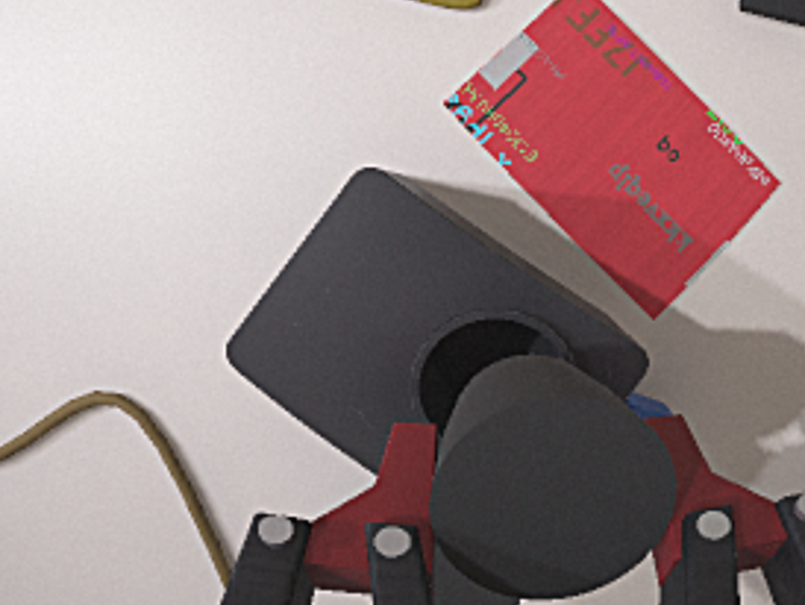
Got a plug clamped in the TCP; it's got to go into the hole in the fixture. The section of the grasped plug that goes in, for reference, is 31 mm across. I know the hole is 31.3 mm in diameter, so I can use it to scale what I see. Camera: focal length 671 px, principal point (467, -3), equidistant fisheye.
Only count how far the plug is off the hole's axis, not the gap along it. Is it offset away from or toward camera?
Away
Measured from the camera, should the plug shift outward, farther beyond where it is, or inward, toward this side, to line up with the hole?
Inward
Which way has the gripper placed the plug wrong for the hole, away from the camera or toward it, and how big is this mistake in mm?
Away from the camera, 1.5 mm.
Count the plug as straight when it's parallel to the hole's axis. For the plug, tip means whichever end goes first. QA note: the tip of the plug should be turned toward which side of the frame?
Right
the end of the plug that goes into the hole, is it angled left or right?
left
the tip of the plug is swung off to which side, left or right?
left
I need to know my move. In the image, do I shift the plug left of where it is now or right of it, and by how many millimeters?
Left of it, 5.8 mm
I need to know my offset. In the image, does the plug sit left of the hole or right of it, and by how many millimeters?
Right of it, 5.8 mm
